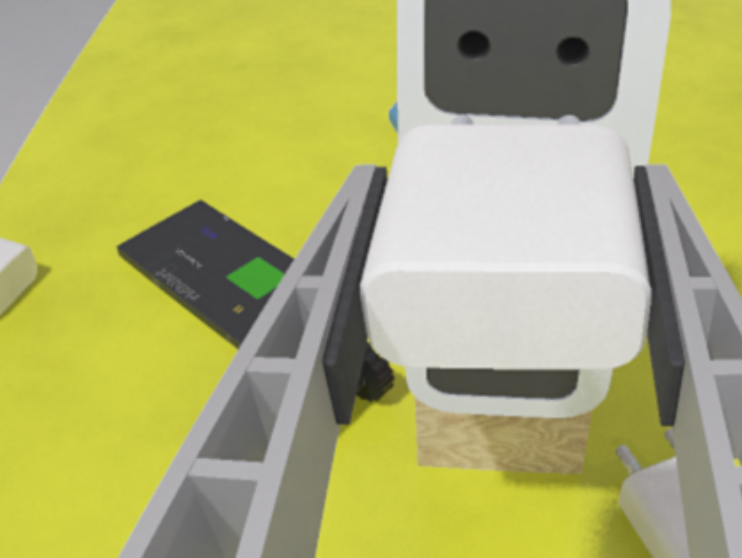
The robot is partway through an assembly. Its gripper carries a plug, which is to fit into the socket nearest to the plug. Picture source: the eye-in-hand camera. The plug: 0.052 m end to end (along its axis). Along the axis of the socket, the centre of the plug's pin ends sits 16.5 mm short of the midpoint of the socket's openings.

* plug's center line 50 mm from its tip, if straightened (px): (509, 310)
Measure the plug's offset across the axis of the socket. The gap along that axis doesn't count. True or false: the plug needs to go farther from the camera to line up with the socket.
False
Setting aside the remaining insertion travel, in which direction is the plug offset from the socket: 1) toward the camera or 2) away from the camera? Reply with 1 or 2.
2
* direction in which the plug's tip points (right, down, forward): [0.01, -0.58, 0.81]
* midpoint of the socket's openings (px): (523, 48)
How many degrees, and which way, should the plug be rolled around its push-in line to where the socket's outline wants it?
4° clockwise.
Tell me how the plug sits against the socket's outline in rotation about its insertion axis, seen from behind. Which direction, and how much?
Counterclockwise, 4 degrees
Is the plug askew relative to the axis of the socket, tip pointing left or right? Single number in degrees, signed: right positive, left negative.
1
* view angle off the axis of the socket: 24 degrees
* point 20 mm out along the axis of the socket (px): (522, 95)
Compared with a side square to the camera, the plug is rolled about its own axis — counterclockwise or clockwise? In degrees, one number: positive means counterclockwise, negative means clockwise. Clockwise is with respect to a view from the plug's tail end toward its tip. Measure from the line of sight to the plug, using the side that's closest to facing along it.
3
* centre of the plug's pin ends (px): (515, 124)
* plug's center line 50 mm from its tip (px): (505, 312)
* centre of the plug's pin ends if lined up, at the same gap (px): (522, 86)
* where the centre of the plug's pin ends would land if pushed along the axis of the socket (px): (517, 83)
